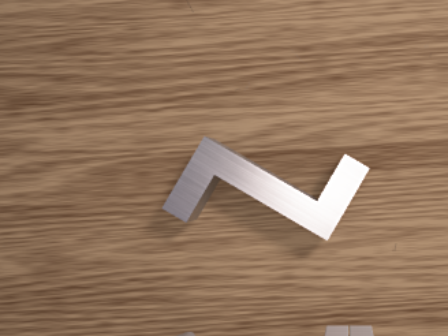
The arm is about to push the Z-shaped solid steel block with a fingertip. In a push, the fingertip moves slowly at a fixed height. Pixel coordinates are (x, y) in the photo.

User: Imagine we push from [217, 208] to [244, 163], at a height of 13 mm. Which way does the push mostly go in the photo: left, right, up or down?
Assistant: up

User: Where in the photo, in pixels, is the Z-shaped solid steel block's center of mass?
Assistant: [268, 187]

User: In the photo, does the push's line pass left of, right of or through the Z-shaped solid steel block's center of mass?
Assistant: Left of it

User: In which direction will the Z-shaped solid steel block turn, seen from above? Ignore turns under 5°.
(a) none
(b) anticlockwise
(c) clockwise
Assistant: c
